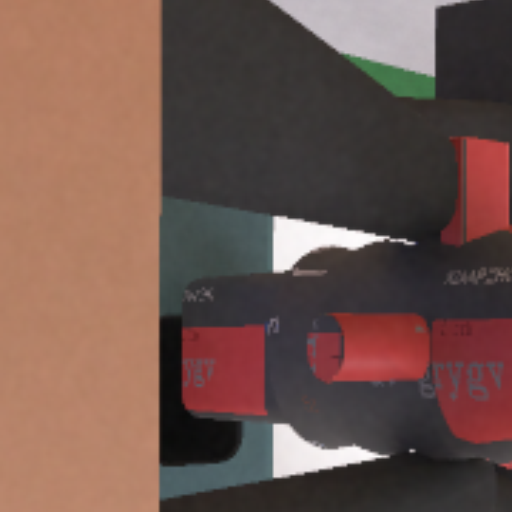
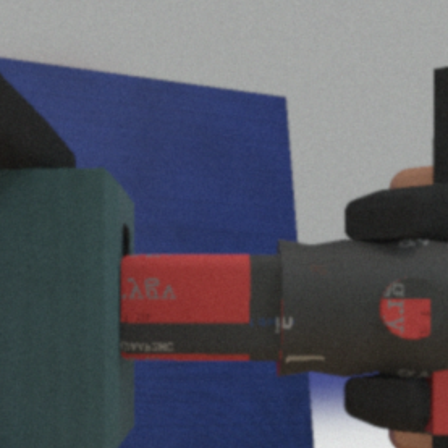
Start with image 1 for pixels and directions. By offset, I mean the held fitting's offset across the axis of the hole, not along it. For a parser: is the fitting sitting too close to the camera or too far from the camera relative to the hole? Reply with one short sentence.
It is too far from the camera.
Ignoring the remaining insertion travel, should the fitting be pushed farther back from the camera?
No.
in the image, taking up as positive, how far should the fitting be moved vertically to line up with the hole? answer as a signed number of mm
-5.0 mm
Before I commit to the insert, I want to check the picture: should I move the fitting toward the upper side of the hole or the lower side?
Move it toward the lower side in the picture.
